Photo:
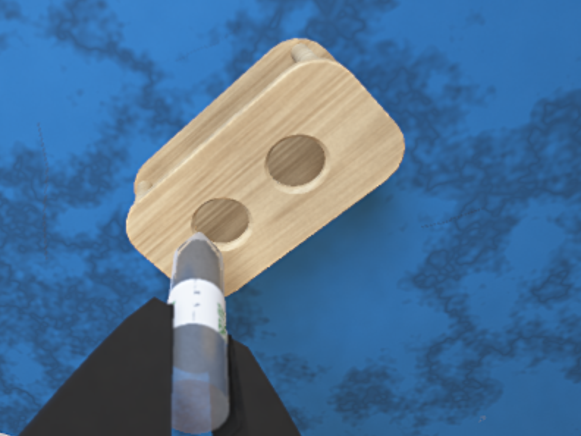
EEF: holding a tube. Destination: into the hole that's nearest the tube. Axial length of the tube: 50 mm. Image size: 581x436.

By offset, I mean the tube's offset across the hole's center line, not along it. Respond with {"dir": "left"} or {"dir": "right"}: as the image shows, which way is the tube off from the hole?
{"dir": "left"}
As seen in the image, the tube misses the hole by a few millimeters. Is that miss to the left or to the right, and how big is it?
To the left, 6 mm
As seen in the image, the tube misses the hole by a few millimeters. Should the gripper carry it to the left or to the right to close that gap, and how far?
To the right, 6 mm
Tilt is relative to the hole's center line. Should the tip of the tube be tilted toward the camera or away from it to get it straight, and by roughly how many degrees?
Toward the camera, 2°
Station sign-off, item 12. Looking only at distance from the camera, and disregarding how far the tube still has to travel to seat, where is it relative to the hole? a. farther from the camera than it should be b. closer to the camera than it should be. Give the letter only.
b
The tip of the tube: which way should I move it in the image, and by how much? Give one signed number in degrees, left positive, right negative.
2°
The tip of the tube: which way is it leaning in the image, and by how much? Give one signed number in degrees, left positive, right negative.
-2°
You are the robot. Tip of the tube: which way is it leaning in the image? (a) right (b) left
a
